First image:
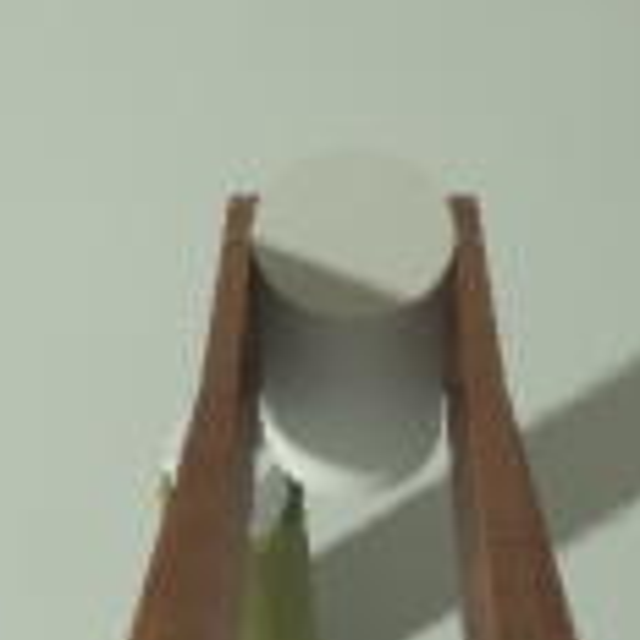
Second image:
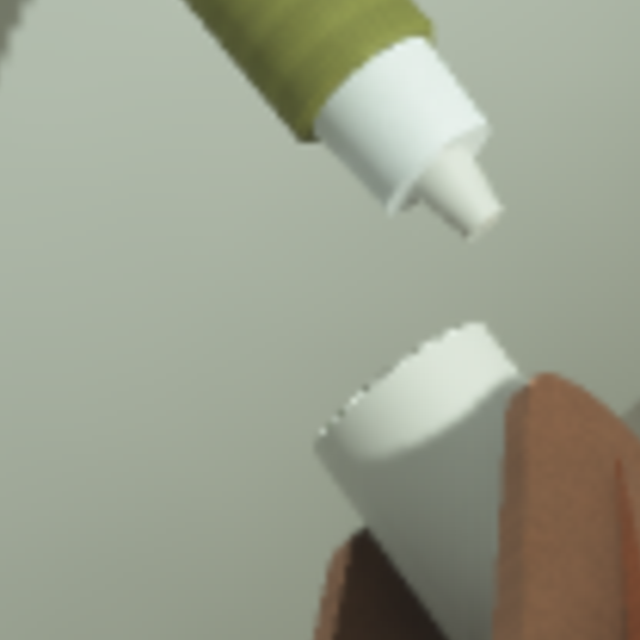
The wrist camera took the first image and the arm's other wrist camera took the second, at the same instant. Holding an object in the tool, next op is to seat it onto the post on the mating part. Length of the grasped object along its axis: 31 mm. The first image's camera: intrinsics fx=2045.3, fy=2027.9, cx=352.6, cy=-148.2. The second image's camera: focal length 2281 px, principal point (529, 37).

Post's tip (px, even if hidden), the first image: (218, 414)
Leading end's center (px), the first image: (353, 416)
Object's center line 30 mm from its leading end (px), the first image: (353, 237)
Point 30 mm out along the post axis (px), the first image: (190, 237)
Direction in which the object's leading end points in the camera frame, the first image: [0.00, 0.70, 0.72]
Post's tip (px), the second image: (485, 225)
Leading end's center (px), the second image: (397, 386)
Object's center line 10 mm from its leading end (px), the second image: (471, 487)
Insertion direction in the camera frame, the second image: [-0.64, -0.73, 0.25]
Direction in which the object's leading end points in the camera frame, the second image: [-0.61, -0.75, 0.26]
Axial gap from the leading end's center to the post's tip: 5.3 mm
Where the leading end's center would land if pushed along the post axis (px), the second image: (356, 336)
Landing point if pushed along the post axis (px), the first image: (355, 444)

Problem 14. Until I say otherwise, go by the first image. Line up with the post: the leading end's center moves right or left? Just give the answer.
Left

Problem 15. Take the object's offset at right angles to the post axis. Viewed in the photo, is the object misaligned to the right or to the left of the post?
Right

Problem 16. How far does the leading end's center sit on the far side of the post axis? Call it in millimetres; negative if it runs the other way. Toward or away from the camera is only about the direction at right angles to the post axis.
-5.1

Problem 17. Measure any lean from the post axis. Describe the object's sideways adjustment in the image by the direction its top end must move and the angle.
Left, 2°

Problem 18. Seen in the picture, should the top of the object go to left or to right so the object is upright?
left
